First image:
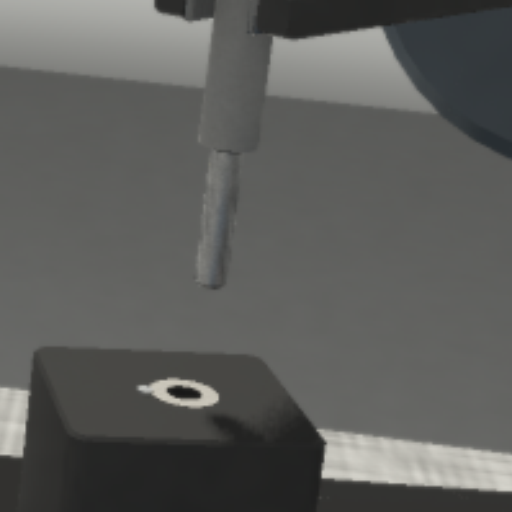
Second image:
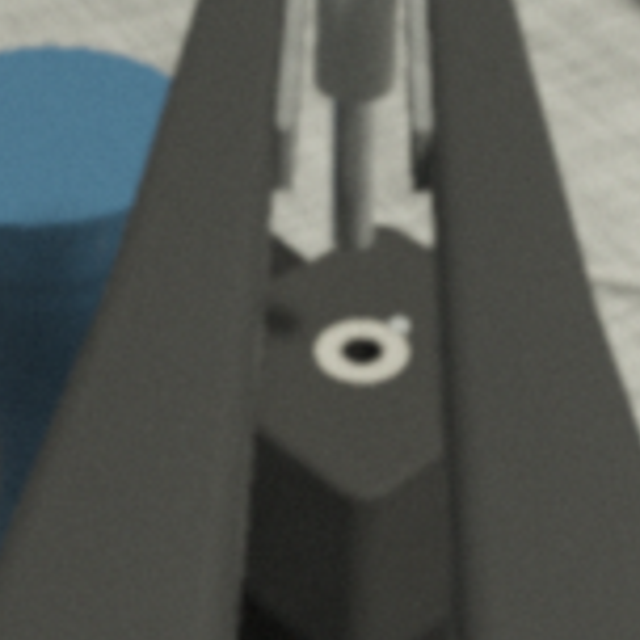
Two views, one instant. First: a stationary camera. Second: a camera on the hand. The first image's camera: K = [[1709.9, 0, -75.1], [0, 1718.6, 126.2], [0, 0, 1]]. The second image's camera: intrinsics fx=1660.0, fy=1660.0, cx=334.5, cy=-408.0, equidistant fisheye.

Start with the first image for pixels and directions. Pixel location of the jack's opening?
[184, 393]

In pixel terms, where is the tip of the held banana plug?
[210, 285]

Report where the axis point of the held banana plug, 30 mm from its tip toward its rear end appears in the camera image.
[240, 47]

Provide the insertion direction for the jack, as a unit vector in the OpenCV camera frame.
[-0.08, 0.97, 0.24]

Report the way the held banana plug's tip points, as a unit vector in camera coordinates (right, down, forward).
[-0.08, 0.97, 0.24]

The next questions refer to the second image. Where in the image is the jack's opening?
[362, 351]

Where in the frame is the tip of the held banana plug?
[351, 242]

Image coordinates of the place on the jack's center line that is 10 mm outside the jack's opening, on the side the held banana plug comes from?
[364, 273]

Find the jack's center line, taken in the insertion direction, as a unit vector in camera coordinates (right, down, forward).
[-0.01, 0.96, 0.28]

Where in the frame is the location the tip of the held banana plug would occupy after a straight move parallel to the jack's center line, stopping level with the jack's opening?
[348, 356]

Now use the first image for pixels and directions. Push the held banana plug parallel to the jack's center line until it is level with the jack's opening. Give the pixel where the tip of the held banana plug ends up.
[196, 394]

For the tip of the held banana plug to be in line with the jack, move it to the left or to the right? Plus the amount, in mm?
left, 1 mm

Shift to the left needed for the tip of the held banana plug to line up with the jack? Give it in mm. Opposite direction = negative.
1

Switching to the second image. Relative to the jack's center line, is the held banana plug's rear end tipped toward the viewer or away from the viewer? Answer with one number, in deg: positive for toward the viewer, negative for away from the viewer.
0
